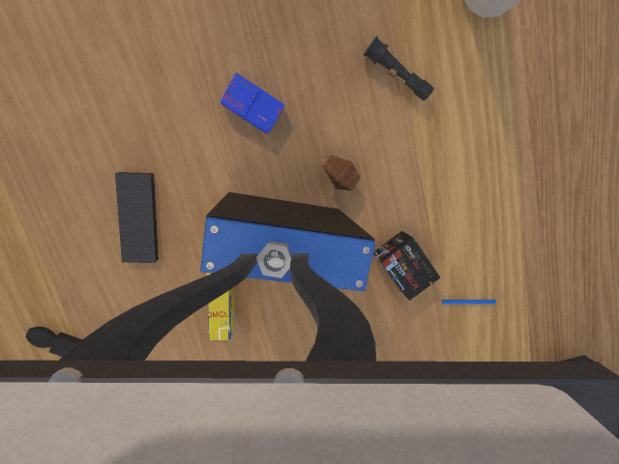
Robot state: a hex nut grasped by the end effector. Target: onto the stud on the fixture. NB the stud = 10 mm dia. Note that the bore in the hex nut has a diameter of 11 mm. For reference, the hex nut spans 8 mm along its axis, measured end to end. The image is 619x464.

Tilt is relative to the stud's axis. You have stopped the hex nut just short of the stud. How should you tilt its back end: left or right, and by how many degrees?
Right, 7°

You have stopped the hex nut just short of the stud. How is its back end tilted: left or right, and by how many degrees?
Left, 7°

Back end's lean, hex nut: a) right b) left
b

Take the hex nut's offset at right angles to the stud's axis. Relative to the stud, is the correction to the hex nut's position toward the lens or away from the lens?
Away from the lens

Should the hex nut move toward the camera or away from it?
away
